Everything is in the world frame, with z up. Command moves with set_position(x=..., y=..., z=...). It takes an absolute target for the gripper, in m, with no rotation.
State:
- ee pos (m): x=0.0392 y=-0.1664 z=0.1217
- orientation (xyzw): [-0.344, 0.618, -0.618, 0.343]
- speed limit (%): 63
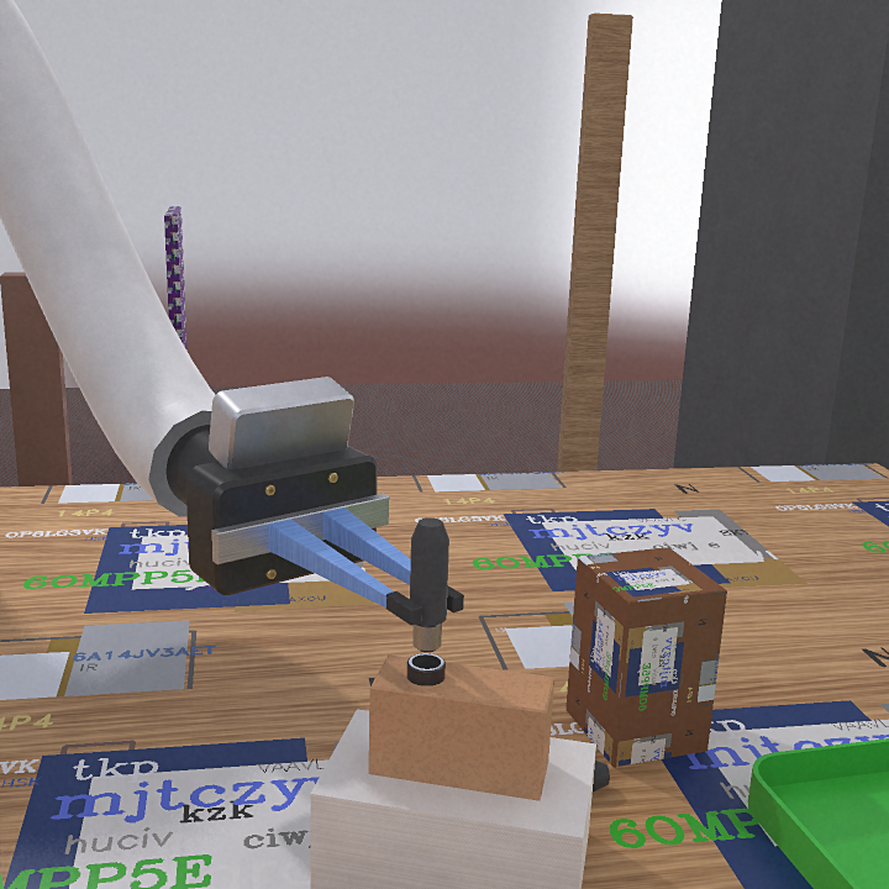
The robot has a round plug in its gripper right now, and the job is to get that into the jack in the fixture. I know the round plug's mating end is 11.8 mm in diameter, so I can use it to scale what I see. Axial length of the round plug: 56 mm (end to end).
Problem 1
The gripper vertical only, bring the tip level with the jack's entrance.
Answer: set_position(x=0.0392, y=-0.1664, z=0.1153)
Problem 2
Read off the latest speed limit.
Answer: 63%
